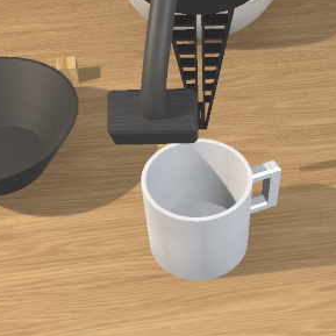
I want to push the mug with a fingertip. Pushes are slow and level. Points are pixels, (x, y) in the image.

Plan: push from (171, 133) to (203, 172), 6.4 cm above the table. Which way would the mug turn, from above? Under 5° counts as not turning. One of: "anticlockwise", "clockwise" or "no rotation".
clockwise
